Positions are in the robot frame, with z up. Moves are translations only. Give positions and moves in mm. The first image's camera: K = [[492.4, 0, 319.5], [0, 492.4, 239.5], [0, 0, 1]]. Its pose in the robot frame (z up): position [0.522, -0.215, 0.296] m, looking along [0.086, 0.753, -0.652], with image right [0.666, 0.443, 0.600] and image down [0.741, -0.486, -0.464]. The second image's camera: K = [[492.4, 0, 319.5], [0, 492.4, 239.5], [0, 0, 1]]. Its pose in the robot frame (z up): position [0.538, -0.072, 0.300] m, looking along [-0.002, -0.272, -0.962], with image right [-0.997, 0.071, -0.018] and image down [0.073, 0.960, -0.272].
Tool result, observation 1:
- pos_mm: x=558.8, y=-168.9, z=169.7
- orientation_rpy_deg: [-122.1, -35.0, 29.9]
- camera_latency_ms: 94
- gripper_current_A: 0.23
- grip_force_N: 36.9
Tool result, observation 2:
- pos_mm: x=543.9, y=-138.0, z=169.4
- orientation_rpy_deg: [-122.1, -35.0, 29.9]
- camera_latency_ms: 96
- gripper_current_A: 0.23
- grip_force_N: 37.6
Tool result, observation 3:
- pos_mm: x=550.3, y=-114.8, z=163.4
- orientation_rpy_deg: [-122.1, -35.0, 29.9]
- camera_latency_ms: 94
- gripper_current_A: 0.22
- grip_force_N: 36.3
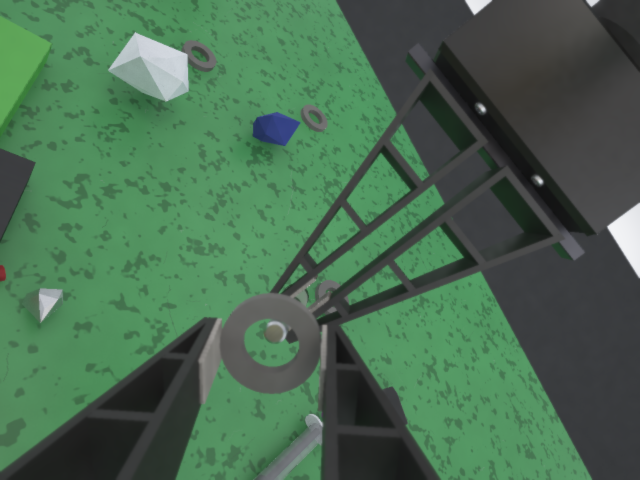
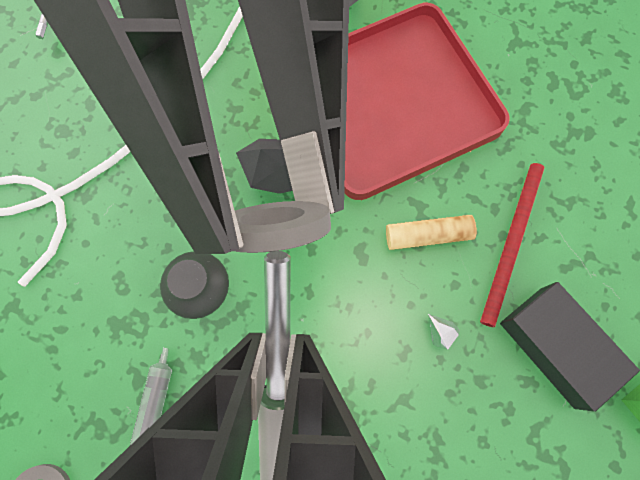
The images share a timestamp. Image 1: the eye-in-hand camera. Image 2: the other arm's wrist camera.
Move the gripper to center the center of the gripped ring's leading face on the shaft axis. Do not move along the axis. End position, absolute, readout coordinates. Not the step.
x=549.6, y=-114.3, z=163.9
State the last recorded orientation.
[-122.1, -35.0, 29.9]
